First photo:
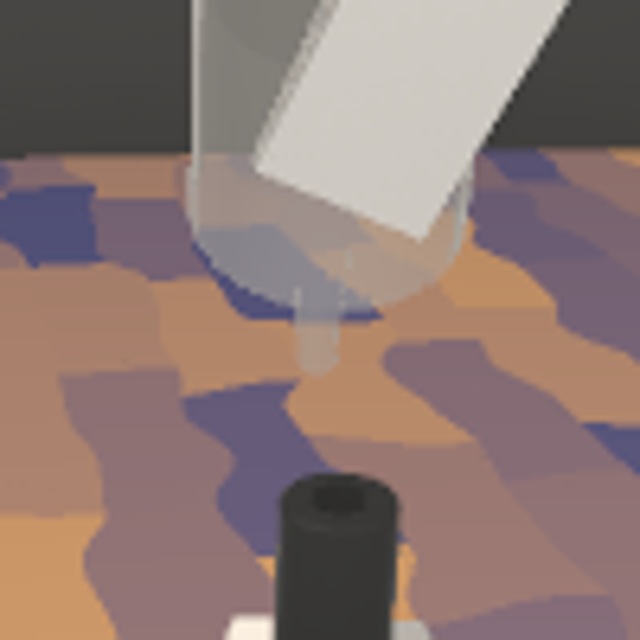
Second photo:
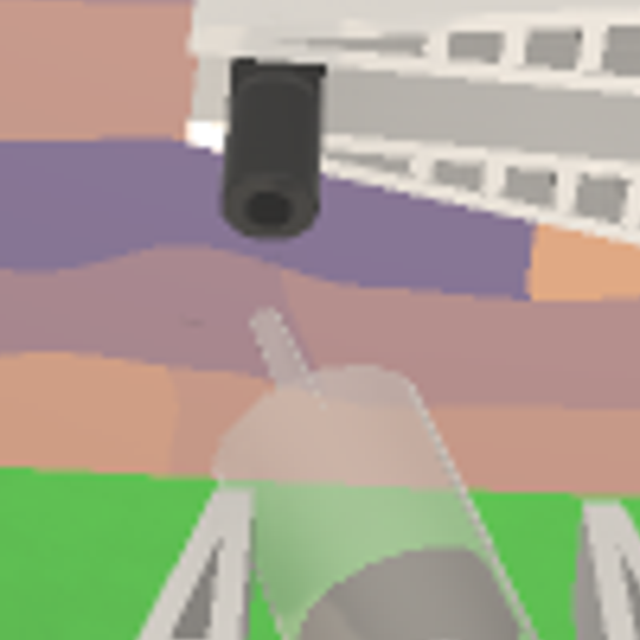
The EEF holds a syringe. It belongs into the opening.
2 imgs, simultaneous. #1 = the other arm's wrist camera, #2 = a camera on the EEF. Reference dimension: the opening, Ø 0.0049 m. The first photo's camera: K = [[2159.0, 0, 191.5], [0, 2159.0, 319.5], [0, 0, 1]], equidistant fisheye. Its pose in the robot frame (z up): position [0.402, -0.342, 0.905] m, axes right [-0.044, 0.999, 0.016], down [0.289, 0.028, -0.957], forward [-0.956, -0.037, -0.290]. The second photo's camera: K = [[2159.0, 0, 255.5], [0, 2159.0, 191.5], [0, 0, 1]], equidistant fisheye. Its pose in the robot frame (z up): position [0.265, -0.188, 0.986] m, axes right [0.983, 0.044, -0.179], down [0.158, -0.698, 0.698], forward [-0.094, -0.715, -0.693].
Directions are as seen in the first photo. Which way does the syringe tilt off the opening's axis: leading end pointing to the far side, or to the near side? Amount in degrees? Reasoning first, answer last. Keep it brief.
If it were straight, the syringe would be seen about 65° from end-on
It's seen about 44° from end-on
Its tail end leans 65 - 44 = 21° to the near side, so its leading end points to the far side
=> Far side, 21 degrees
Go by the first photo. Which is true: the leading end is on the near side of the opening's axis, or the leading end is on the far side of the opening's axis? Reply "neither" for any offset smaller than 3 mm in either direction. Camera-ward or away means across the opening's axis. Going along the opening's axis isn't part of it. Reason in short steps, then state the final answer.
The first photo: leading end at (315, 361), opening at (340, 498)
The second photo: leading end at (264, 318), opening at (269, 209)
Let g be the gap along the axis, d the offset away from the first photo's camera, and s the offset to the right in the first photo
s ≈ -2.3 mm
In the first photo it looks 10.2 mm out along the axis: 0.88 g + 0.48 d = 10.2
In the second photo it looks 0.3 mm across the axis (right is positive): -1.0 d + 0.03 s = 0.3
Solving: g = 11.8 mm, d = -0.4 mm
=> neither
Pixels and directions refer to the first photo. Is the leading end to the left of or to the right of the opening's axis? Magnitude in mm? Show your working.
Leading end at (315, 361), opening at (340, 498)
Gap along the axis ≈ 11.8 mm
Pushed straight in, it lands at (310, 499)
Its miss has a component of 29.8 px left
Scale that way ≈ 12.94 px/mm
Offset = 29.8 / 12.94 = 2.3 mm
=> Left, 2.3 mm
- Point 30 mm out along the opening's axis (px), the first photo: (356, 131)
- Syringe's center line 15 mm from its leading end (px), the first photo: (327, 214)
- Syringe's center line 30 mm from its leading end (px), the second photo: (377, 571)
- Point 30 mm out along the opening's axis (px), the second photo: (252, 459)
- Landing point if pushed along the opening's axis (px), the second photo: (270, 226)
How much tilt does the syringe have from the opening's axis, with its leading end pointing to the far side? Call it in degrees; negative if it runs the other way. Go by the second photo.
1
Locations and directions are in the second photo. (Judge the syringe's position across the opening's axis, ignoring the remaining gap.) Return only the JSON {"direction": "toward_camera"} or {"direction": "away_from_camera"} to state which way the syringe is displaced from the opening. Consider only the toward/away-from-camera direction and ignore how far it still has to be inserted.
{"direction": "away_from_camera"}
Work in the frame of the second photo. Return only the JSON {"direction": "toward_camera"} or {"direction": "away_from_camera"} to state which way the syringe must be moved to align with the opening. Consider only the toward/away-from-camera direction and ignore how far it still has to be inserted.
{"direction": "toward_camera"}
